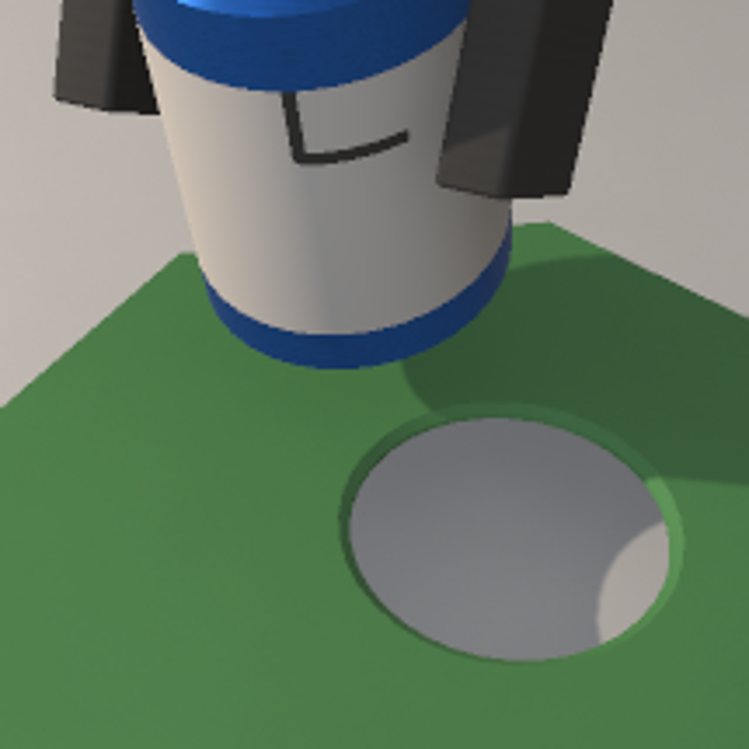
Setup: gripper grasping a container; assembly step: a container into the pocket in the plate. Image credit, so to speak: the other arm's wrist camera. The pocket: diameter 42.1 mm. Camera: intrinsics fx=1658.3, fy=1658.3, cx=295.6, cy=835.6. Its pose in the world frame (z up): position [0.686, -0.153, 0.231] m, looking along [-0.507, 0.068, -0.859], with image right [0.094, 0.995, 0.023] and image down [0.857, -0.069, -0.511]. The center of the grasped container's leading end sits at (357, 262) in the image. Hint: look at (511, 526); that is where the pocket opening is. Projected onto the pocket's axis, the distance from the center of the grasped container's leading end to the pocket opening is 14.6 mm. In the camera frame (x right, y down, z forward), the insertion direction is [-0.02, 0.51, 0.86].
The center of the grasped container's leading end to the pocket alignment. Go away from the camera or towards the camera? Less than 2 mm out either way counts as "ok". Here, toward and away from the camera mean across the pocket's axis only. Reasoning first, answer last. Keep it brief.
Lower end at (357, 262), pocket at (511, 526)
Gap along the axis ≈ 14.6 mm
Pushed straight in, it lands at (352, 346)
Its miss has a component of 160.9 px away from the camera
Scale that way ≈ 5.41 px/mm
Offset = 160.9 / 5.41 = 29.7 mm
Answer: towards
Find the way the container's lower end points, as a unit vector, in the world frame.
[-0.04, 0.17, -0.98]
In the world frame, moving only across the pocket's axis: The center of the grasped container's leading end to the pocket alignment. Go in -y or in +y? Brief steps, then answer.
Move right ≈ 24.4 mm, along [0.23, 0.97, 0.00]
Move away from the camera ≈ -29.8 mm, along [-0.97, 0.23, 0.00]
y: 24.4 × 0.97 + -29.8 × 0.23 = 16.8 mm
Answer: +y
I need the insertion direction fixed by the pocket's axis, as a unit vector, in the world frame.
[0.00, 0.00, -1.00]
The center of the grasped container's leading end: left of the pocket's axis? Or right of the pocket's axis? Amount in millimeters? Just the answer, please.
left, 24.4 mm
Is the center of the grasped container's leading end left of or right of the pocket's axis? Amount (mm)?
left, 24.4 mm
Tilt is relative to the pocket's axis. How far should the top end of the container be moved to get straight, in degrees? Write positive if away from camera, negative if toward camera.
+5°
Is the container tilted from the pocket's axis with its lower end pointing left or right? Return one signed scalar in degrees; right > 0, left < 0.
+9
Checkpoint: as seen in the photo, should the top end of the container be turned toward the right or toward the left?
right
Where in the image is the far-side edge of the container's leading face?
(372, 163)
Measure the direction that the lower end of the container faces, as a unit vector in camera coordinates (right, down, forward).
[0.14, 0.45, 0.88]
